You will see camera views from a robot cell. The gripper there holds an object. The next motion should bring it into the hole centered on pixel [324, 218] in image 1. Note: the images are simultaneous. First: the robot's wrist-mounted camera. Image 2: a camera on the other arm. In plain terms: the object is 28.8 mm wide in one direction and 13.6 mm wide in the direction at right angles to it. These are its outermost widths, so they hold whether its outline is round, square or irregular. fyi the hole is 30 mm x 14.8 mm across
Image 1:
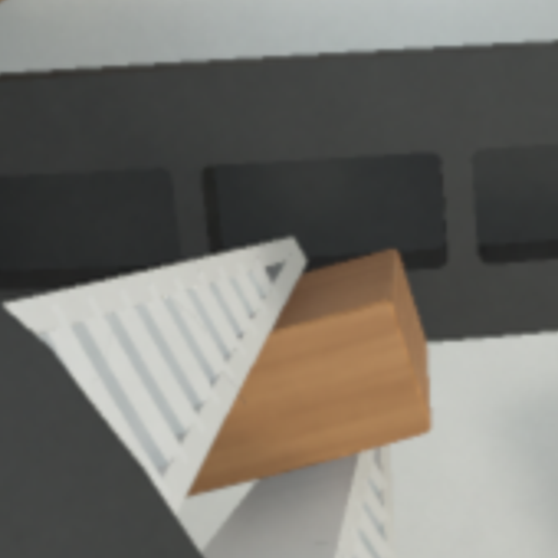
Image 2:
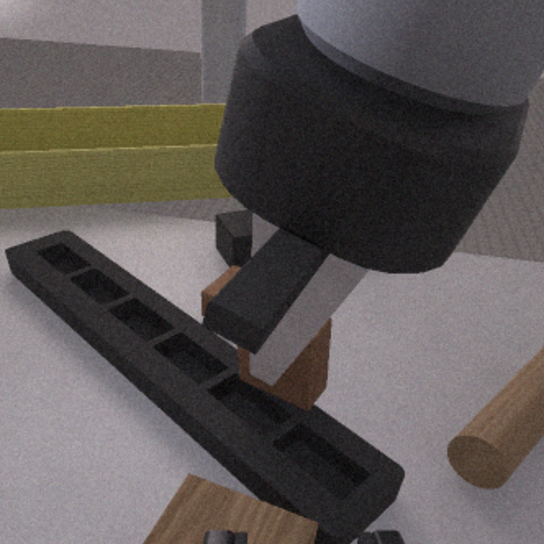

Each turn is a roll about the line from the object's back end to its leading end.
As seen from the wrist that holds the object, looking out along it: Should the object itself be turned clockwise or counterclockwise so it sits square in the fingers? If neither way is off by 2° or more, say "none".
Counterclockwise
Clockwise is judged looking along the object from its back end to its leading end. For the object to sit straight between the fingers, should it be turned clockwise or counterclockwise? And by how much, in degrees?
Counterclockwise, 10°
